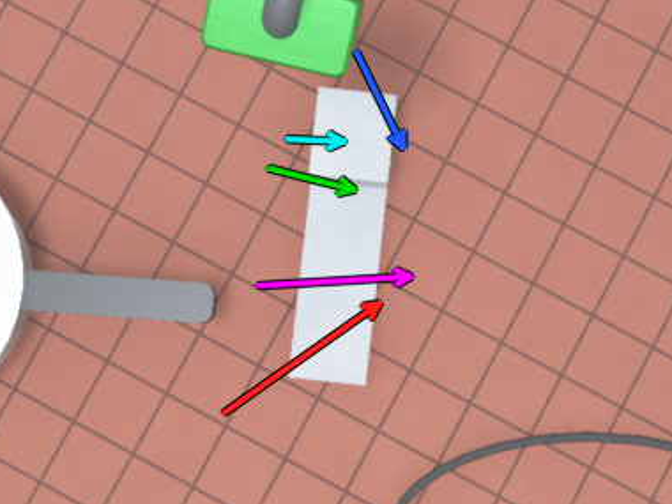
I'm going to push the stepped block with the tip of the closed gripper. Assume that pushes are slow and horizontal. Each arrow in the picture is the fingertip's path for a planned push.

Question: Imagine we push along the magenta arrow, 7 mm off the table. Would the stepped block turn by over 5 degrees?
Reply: Yes.
